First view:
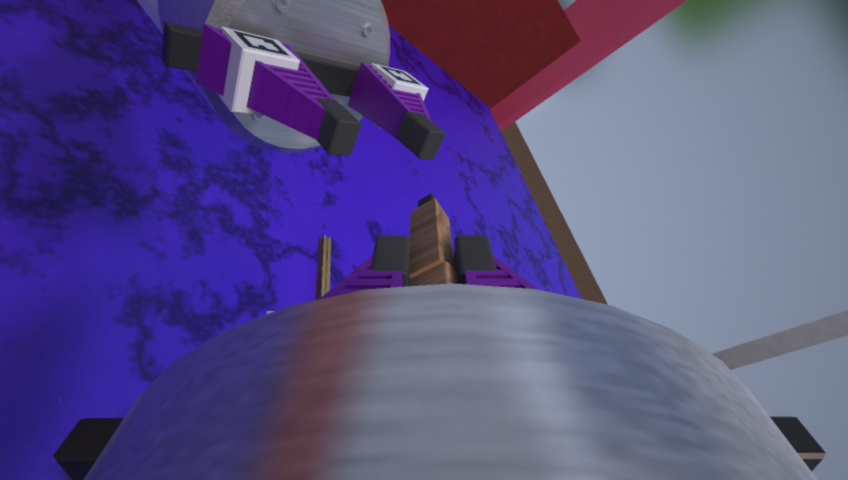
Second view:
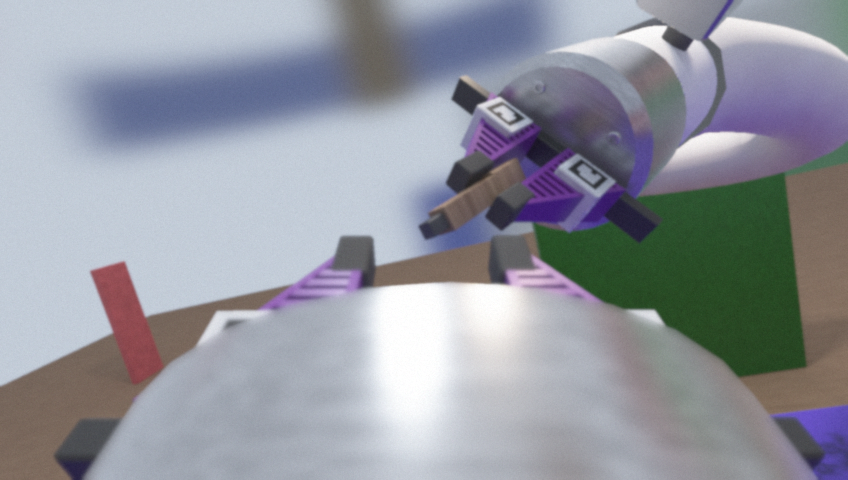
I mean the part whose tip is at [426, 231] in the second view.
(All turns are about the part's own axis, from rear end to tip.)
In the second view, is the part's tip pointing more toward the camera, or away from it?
Toward
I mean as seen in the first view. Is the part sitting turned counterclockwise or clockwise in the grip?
Counterclockwise
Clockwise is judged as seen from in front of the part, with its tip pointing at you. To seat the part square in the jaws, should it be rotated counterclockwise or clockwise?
Counterclockwise
